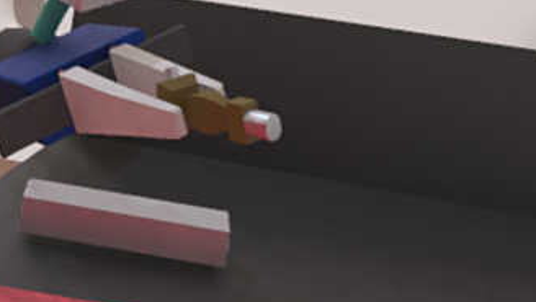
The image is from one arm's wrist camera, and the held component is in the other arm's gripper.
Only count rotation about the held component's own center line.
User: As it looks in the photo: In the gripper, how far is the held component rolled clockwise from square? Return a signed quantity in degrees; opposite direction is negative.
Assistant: 9
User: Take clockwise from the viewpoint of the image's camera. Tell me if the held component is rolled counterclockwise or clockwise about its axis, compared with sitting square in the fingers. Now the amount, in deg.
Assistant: clockwise, 9°
